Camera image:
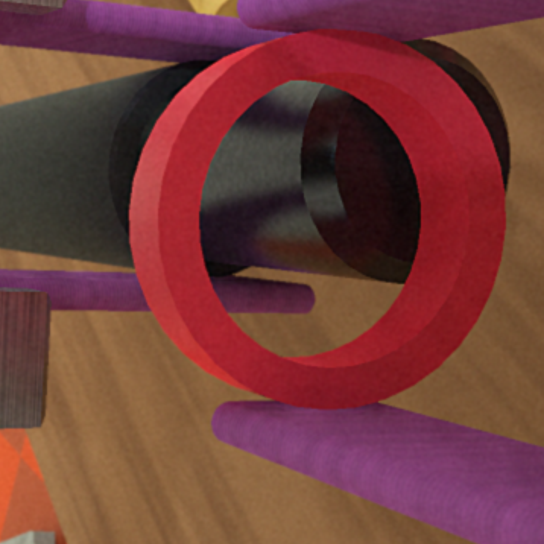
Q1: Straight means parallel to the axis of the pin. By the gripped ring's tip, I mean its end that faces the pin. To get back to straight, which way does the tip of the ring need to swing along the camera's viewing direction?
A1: Toward the camera

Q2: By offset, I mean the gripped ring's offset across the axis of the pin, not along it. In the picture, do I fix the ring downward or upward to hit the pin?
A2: Fix it upward in the picture.

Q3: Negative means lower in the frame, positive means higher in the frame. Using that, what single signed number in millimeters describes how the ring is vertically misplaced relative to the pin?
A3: -5.0 mm

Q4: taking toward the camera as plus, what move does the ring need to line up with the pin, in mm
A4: -13.3 mm

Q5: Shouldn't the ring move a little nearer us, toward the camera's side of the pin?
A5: No

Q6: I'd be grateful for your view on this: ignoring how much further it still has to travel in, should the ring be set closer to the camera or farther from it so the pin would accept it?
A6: farther
